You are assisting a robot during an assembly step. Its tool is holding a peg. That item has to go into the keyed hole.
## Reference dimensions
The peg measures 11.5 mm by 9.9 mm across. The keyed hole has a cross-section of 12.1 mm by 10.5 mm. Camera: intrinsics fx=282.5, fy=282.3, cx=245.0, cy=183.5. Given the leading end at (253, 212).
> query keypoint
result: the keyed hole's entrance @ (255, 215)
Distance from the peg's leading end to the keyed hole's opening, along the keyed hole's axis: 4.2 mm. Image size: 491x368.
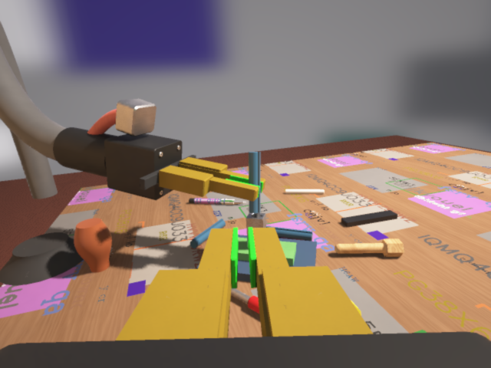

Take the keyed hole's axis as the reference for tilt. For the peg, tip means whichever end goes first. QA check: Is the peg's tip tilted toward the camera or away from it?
The tip is tilted 10° toward the camera.

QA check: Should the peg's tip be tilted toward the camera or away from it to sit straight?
The tip should be tilted 10° away from the camera.

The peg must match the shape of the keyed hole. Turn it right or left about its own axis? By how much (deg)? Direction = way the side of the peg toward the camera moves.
Hard to tell from this view: somewhere between 22° left and 19° right. A closer look or another angle would help.

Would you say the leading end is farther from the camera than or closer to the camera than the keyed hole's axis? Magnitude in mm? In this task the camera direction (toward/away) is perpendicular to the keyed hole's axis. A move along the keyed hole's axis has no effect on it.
Can't tell exactly from this view: somewhere between 4 mm closer and 7 mm farther. I'd look again from closer, or from another side.

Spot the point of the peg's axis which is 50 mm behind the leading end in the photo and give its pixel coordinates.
(253, 162)

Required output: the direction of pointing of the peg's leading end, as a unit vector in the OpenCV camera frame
[0.01, 0.99, 0.15]

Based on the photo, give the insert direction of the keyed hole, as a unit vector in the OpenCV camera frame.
[0.05, 0.95, 0.32]

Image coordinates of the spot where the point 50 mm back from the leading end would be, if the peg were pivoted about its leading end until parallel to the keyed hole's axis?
(251, 164)

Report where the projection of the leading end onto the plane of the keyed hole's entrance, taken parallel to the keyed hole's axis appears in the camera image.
(253, 215)
